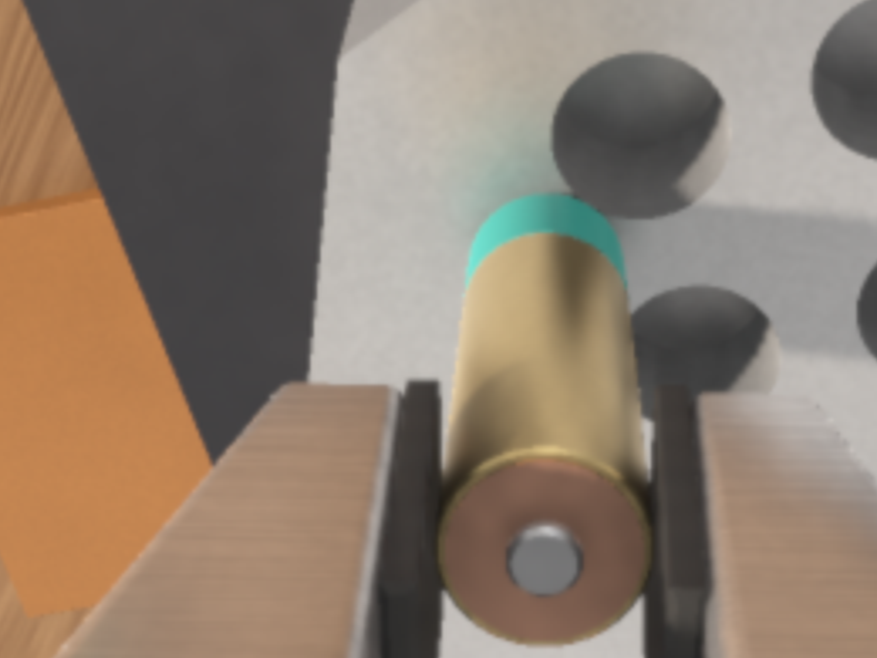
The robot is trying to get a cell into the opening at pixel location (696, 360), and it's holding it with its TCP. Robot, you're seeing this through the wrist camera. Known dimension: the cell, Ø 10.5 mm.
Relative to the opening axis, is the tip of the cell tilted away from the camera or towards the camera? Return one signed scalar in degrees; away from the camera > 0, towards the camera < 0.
+9
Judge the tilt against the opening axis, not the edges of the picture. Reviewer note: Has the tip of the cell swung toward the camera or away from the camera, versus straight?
The tip has swung 9° away from the camera.
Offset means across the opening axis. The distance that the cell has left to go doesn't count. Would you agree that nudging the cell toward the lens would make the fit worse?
Yes
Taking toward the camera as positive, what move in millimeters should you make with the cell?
-8 mm
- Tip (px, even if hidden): [546, 267]
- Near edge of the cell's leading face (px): [542, 194]
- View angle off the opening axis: 30°
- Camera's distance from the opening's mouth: 14.1 cm
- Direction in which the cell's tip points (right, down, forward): [0.00, -0.39, 0.92]
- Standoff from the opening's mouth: 1 mm
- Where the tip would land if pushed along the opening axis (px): [546, 261]
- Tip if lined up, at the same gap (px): [697, 367]
